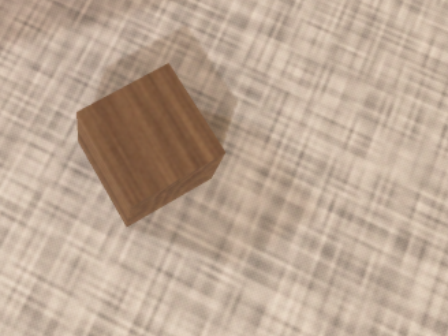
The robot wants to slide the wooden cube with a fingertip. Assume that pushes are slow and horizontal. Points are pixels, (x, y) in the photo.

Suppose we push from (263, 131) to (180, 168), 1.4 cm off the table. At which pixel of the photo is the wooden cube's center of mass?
(147, 146)

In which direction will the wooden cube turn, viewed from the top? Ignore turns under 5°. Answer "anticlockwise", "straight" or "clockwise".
clockwise
